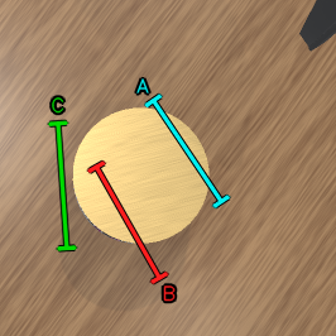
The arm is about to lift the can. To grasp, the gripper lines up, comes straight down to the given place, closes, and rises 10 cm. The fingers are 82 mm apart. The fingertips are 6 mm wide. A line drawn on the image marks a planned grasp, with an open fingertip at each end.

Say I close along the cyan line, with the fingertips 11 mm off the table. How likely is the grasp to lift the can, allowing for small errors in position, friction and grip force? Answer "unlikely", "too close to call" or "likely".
unlikely
